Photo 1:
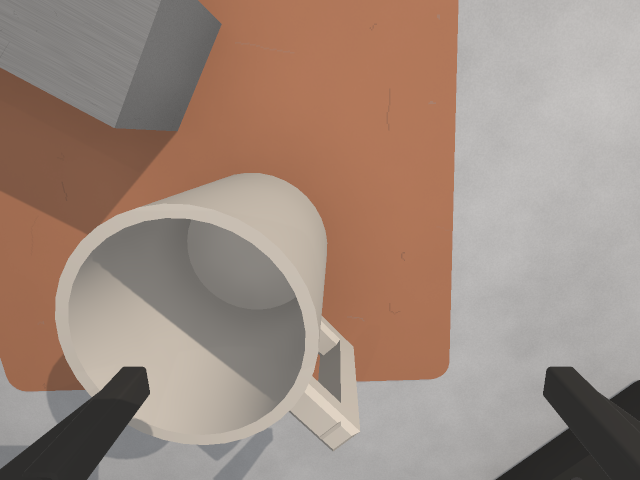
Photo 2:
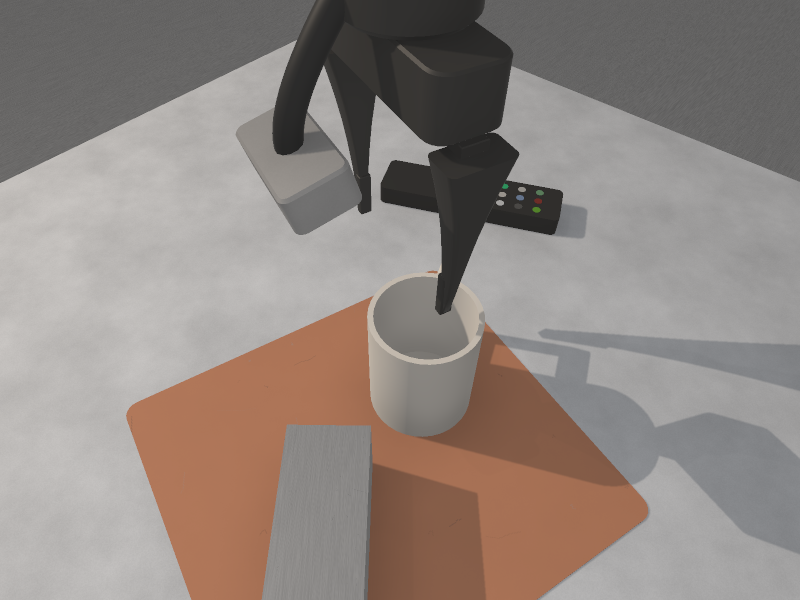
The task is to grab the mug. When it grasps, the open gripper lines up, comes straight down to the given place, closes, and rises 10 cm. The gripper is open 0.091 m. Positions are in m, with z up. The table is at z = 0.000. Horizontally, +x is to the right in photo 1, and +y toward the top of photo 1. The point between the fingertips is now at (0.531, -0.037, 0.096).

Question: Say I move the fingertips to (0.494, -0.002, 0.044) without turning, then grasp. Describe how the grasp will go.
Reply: It slips out as the fingers close.

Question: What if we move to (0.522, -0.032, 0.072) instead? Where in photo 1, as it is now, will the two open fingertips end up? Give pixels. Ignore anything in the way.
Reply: (157, 315) and (469, 313)

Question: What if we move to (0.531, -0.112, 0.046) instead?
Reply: (228, 462) and (449, 465)

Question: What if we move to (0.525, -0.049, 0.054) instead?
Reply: (195, 336) and (456, 335)

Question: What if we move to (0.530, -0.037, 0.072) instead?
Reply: (186, 330) and (497, 328)
